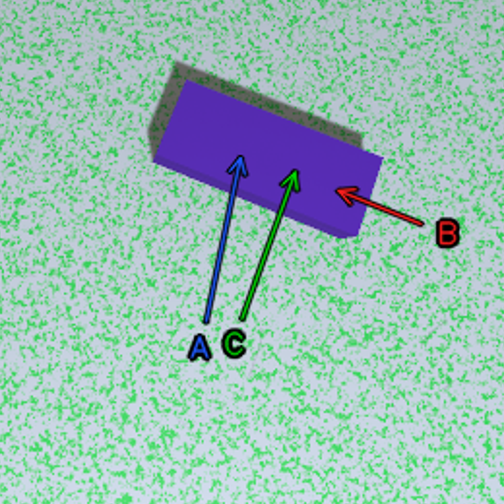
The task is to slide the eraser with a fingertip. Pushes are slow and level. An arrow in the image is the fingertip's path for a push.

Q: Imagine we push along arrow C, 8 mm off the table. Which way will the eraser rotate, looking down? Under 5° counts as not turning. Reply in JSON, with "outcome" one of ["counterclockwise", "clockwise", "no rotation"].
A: {"outcome": "counterclockwise"}
